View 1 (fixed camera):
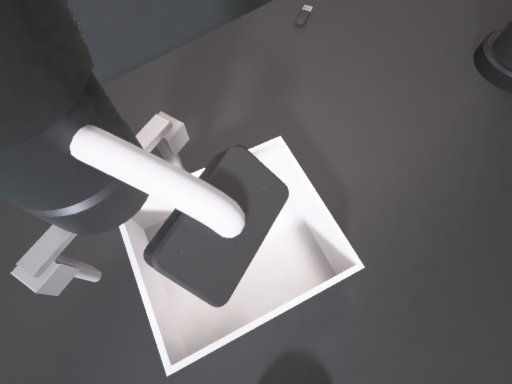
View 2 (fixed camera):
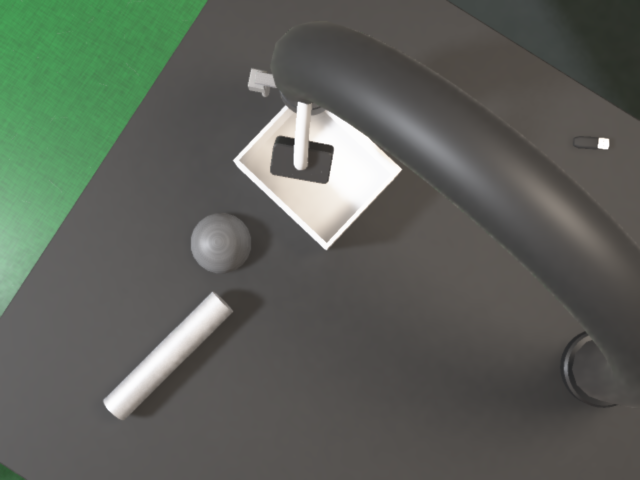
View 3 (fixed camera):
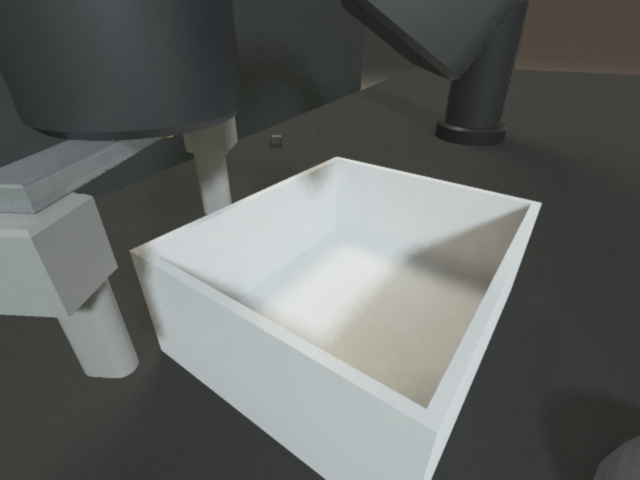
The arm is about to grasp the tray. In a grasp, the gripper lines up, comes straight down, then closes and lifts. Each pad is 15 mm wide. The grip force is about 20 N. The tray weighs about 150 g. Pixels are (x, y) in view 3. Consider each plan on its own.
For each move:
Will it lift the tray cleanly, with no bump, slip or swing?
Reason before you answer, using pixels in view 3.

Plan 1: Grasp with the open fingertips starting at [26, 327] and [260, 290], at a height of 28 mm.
Way in: clear.
The fingers overlap it by 27 mm from their tips.
Width at the pads: 12 mm
Once gripped, the pads press on it about 20° from head-on.
Weight: about 150 g
Center of mass: [356, 286], 88 mm horizontally from the middle of where it's gripped
The pads can hold that.
Answer: Yes.

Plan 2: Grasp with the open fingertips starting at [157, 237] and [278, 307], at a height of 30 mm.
Way in: clear.
The fingers overlap it by 25 mm from their tips.
Width at the pads: 3 mm
Once gripped, the pads press on it head-on.
Weight: about 150 g
Center of mass: [356, 286], 71 mm horizontally from the middle of where it's gripped
The pads can hold that.
Answer: Yes.
